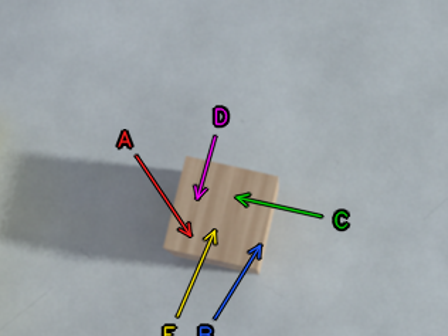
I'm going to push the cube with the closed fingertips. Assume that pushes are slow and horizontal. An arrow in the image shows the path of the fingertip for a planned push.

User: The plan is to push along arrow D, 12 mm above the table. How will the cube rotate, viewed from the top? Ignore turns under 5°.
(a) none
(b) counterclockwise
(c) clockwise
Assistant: b
